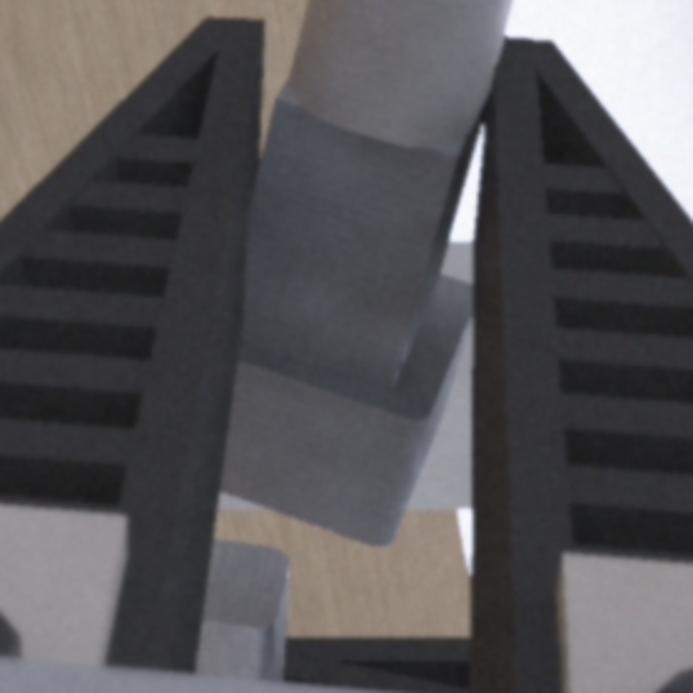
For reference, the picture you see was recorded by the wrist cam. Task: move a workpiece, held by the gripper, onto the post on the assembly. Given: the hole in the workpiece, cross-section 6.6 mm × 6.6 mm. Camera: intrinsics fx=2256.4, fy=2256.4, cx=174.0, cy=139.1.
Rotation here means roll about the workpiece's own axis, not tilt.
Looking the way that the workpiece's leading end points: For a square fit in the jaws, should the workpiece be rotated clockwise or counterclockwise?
counterclockwise

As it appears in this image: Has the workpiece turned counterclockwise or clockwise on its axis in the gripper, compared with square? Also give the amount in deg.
12 deg clockwise
